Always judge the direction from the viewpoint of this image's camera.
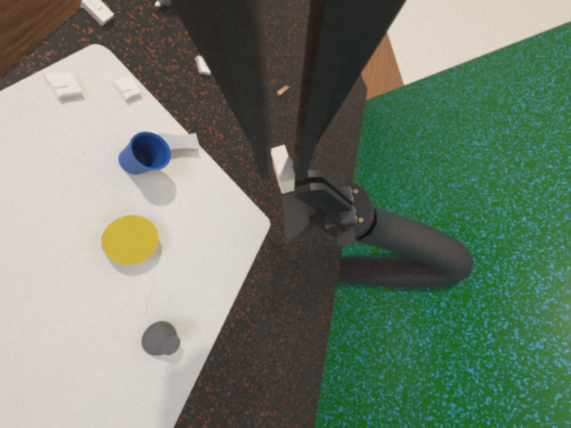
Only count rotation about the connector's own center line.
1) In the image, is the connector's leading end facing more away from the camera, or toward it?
away
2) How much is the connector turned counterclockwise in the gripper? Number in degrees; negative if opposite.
19
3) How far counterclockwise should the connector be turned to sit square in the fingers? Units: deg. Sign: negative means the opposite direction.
-19
